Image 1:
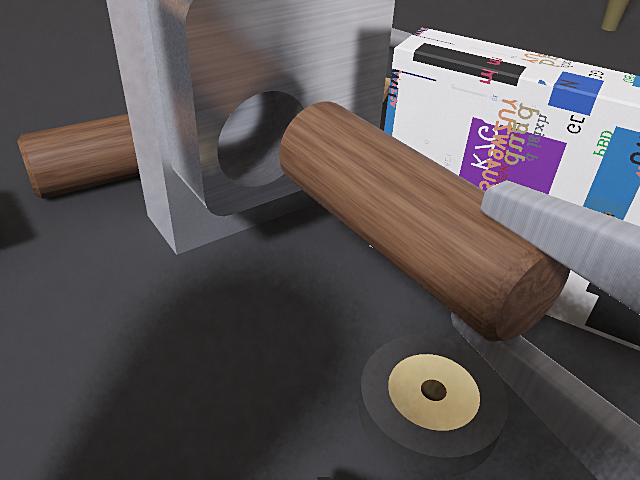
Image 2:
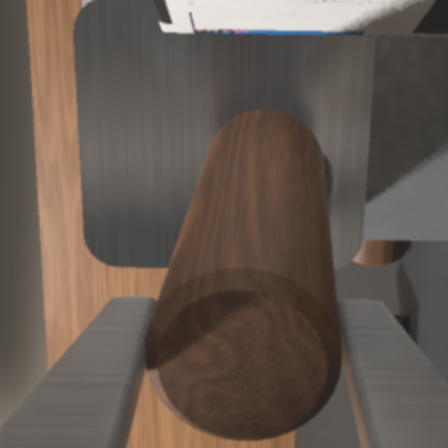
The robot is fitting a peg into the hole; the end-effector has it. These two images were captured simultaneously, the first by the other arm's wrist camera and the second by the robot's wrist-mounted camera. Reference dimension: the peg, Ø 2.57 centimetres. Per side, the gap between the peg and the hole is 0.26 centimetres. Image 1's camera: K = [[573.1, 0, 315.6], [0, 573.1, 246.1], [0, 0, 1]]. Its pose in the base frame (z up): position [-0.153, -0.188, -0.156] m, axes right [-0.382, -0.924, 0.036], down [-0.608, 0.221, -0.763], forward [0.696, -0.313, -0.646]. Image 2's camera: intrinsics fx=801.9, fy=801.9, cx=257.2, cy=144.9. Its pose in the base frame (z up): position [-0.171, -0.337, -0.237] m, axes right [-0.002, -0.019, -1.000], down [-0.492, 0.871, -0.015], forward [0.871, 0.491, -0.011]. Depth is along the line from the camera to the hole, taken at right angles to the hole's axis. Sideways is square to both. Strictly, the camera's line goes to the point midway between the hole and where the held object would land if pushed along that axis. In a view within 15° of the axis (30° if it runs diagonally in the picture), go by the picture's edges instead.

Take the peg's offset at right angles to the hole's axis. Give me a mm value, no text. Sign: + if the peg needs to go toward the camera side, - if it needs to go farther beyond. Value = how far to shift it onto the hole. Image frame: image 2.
-11
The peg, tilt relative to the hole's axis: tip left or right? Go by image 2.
Right
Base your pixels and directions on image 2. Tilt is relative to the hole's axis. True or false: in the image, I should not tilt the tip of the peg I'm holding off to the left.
False
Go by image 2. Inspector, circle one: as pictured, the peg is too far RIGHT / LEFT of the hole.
Left
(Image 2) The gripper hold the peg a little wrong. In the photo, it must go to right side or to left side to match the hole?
Right side
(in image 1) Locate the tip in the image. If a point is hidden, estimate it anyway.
[313, 141]
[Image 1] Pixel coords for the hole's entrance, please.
[264, 141]
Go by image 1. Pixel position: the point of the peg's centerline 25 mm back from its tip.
[366, 178]
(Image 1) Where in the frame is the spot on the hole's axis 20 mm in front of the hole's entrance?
[301, 172]
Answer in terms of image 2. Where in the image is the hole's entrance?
[271, 190]
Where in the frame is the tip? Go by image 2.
[265, 162]
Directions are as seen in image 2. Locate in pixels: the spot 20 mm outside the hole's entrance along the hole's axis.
[273, 223]
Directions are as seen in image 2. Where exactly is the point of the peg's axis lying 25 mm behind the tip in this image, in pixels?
[260, 205]
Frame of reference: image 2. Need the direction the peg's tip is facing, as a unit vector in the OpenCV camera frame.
[0.05, -0.30, 0.95]
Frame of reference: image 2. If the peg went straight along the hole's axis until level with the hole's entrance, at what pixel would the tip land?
[264, 148]
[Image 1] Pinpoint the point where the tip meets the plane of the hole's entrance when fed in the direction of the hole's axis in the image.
[294, 126]
